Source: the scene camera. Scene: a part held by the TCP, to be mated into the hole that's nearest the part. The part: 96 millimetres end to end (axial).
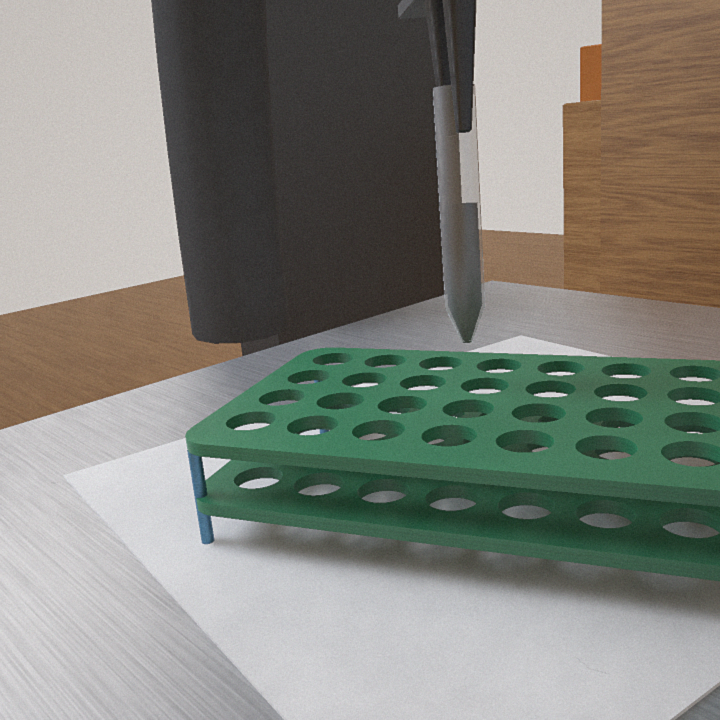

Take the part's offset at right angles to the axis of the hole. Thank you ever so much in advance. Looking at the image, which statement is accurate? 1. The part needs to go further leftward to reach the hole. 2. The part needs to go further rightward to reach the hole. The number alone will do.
2

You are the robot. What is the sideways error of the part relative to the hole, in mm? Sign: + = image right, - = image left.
-6.2 mm

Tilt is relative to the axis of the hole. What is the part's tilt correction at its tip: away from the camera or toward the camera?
The tip needs 4.6° away from the camera.

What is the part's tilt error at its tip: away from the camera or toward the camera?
The tip is off by 4.6° toward the camera.

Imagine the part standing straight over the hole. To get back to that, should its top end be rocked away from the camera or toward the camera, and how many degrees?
Toward the camera, 4.6 degrees.
